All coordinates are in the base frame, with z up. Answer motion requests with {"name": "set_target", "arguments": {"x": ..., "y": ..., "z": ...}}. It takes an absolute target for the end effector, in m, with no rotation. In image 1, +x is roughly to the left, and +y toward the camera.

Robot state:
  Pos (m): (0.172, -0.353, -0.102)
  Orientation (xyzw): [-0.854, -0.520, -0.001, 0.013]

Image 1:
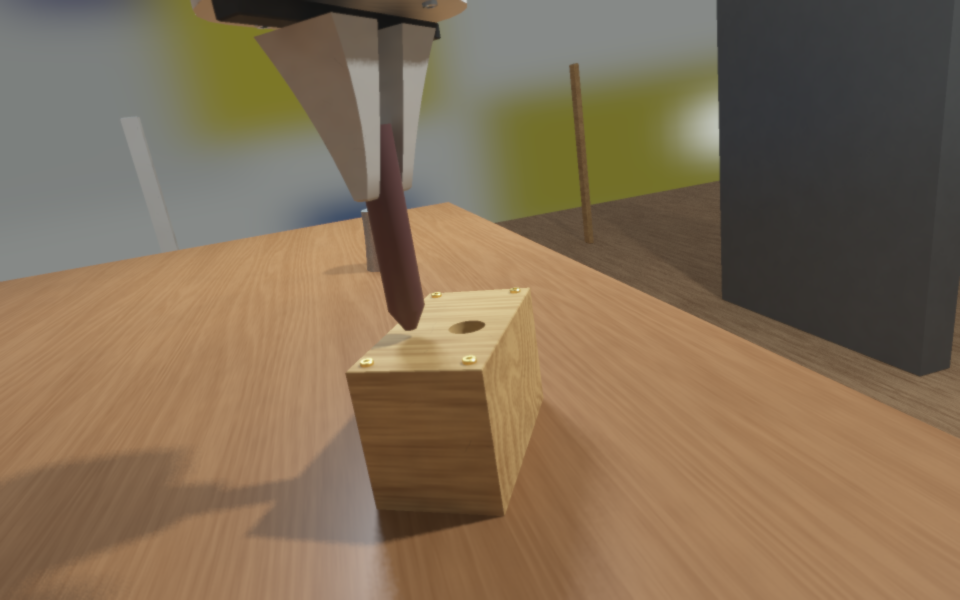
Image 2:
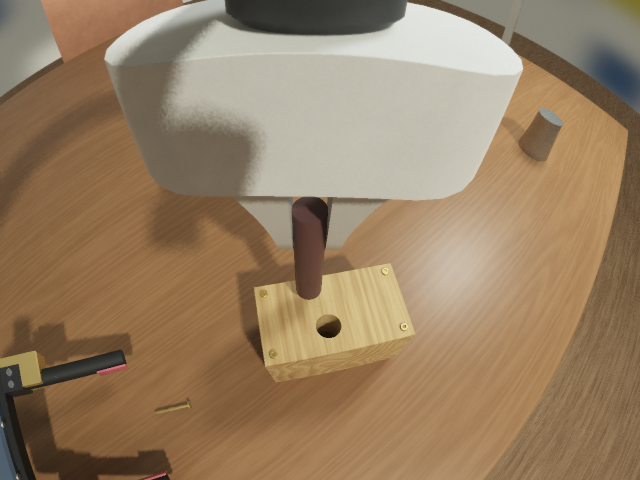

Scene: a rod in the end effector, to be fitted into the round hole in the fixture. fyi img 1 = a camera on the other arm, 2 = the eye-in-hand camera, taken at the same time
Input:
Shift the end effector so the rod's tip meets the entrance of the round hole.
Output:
{"name": "set_target", "arguments": {"x": 0.152, "y": -0.355, "z": -0.105}}

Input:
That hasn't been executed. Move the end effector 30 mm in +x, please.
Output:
{"name": "set_target", "arguments": {"x": 0.202, "y": -0.353, "z": -0.102}}
